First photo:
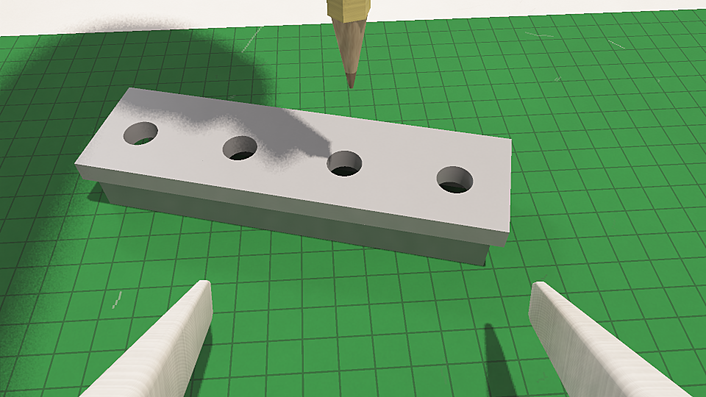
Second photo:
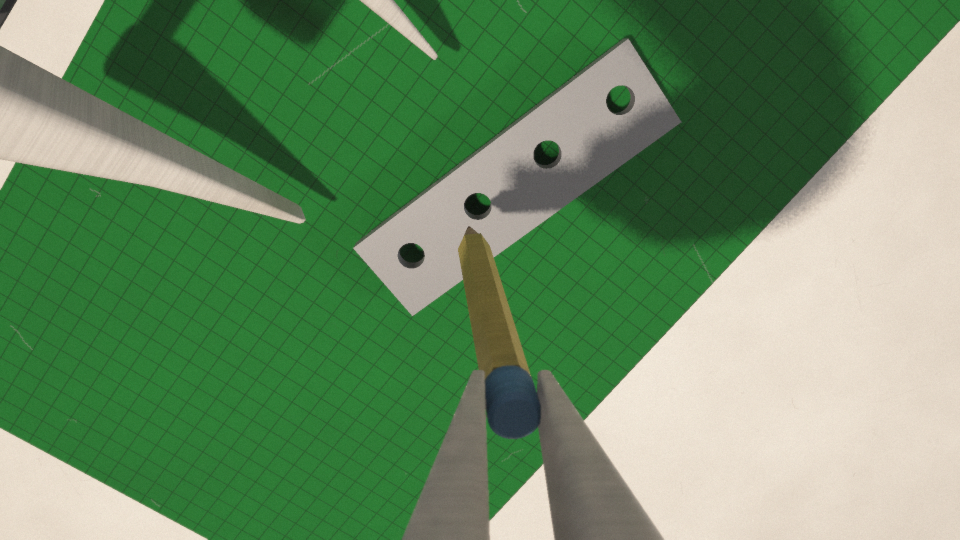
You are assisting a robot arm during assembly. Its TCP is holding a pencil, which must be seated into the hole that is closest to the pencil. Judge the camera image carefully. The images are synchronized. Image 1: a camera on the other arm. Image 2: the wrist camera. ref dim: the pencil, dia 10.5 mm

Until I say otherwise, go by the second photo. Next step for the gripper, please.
Tilt the pencil's rear end 3.5 degrees left, pivoting on its leading end. Move the pencil 4 mm right and 1 mm down in the image. Then push it straight in.
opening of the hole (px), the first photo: (344, 163)
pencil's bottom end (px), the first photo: (351, 87)
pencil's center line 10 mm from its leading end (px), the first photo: (350, 54)
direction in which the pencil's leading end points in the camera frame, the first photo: [0.03, 0.69, 0.73]
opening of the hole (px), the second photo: (477, 206)
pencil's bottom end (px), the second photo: (469, 227)
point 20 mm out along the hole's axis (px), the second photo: (479, 219)
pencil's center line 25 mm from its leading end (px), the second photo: (474, 251)
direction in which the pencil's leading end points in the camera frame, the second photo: [-0.09, -0.36, 0.93]
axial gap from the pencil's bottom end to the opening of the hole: 32 mm
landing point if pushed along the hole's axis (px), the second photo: (468, 204)
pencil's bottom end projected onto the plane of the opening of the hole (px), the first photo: (351, 171)
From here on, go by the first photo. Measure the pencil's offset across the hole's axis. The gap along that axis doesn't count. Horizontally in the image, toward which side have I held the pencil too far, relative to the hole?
The right.
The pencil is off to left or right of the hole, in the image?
Right
